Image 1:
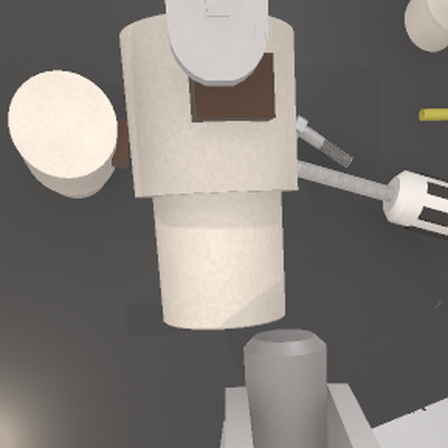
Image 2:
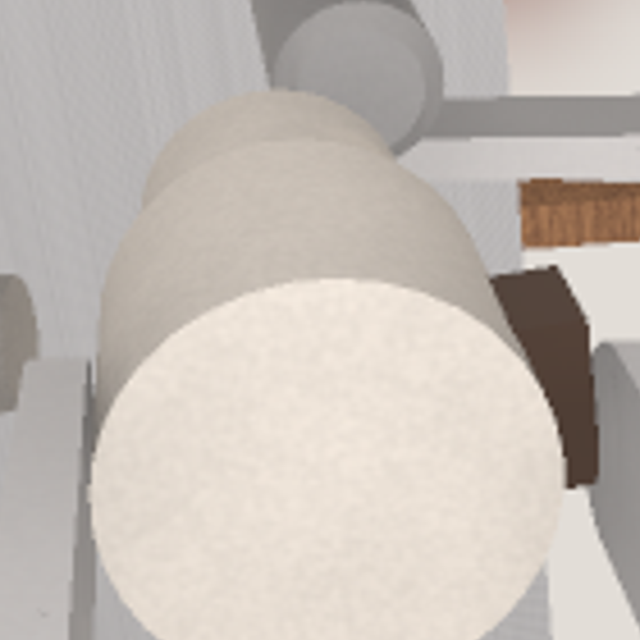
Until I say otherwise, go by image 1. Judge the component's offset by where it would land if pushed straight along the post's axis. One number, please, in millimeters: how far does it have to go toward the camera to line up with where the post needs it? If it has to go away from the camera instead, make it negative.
+6.6 mm

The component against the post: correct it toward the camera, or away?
toward the camera

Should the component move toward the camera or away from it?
toward

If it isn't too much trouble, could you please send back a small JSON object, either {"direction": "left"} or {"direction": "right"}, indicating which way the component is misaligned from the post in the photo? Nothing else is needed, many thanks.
{"direction": "left"}
